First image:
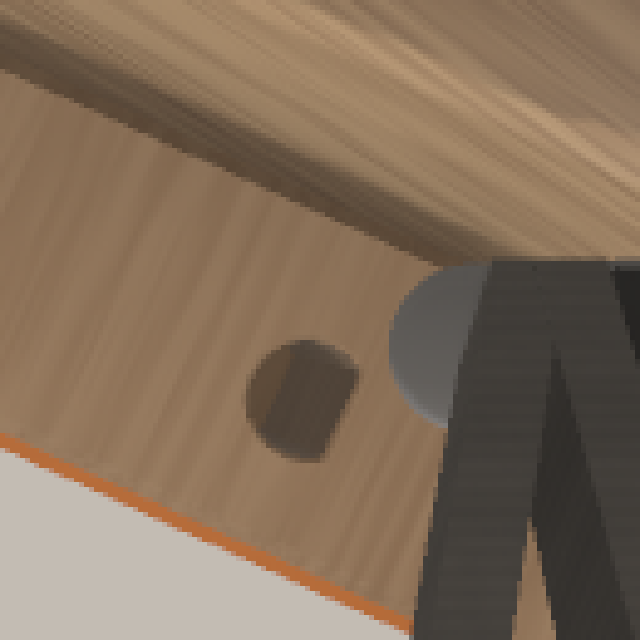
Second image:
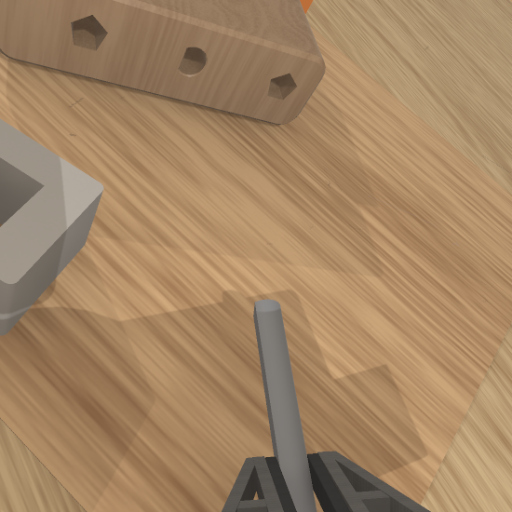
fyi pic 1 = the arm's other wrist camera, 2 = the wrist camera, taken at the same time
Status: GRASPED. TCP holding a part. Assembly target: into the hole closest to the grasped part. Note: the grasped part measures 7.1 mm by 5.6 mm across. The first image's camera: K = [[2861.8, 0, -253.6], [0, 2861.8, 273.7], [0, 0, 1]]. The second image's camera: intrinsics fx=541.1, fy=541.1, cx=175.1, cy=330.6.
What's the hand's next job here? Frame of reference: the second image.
Tilt the part's tail end 3.2° right, pivoting on its tip. Turn it 24.4° clockwise, as seen from its tail end. Move the part 4.3 mm left and 7.0 mm closer to the camera. Then push it straight in.
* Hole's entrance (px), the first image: (308, 398)
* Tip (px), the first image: (472, 348)
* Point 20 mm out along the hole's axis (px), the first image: (360, 416)
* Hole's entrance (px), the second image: (191, 62)
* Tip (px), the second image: (263, 308)
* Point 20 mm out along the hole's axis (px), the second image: (201, 110)
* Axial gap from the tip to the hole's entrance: 76.9 mm
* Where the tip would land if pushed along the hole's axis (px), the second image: (211, 79)
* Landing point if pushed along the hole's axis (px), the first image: (230, 308)
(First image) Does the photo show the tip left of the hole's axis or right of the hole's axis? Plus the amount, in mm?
Left, 5.4 mm
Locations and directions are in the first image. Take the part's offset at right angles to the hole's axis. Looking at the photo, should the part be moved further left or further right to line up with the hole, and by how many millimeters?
Further right, 5.4 mm
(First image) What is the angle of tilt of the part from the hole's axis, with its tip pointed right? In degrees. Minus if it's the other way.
-3.1
